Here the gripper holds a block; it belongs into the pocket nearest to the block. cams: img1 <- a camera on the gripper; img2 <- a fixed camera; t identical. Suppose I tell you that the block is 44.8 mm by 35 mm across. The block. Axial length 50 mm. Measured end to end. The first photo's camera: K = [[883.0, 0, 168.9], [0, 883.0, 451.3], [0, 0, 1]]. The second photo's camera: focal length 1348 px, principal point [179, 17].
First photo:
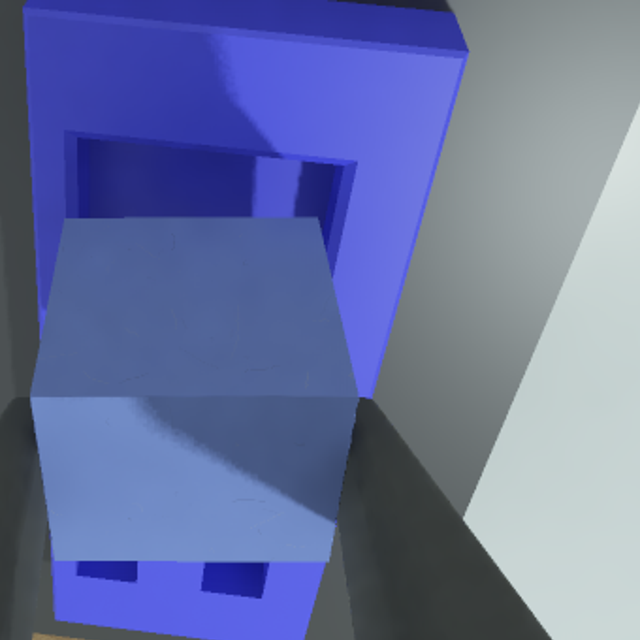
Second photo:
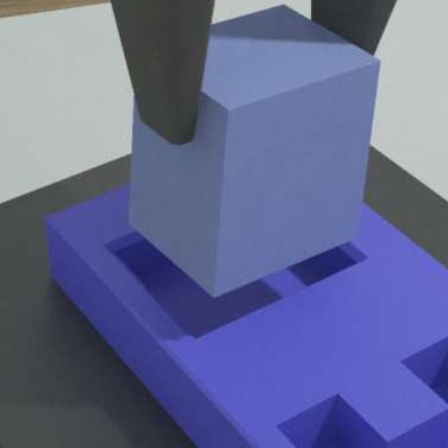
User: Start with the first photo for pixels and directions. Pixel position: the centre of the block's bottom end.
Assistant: [190, 301]
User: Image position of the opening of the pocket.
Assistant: [200, 251]
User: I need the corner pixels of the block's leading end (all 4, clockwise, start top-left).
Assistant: [64, 217], [318, 217], [299, 373], [79, 373]
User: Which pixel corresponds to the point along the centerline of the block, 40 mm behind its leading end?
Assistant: [192, 443]
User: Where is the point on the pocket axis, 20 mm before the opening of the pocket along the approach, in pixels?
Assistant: [190, 309]
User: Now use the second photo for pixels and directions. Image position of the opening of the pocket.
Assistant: [234, 251]
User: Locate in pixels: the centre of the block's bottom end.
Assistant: [243, 230]
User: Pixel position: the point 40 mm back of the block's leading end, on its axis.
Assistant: [255, 88]
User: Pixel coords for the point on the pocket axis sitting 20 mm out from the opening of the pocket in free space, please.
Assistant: [233, 187]
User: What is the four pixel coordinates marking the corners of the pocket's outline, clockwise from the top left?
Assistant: [113, 245], [267, 181], [358, 256], [195, 332]
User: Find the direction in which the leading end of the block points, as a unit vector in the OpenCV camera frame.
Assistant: [-0.05, 0.90, 0.43]
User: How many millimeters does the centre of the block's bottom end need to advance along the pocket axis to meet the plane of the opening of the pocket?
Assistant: 10.0 mm
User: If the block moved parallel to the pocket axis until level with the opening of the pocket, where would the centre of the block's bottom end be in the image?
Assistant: [243, 262]
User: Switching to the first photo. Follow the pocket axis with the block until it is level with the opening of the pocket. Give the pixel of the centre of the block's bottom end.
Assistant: [194, 273]
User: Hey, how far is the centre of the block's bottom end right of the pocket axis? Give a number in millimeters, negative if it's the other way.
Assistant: -0.3
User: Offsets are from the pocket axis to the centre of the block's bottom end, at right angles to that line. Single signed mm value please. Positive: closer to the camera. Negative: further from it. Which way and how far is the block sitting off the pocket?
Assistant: -5.0
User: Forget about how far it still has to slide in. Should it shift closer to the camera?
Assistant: Yes
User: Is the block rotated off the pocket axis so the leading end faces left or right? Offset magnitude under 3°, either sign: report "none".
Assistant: left
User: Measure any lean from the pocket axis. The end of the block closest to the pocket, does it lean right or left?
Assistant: It leans left.
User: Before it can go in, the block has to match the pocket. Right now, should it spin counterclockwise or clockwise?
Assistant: clockwise
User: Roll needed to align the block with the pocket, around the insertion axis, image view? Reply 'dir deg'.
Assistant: cw 4
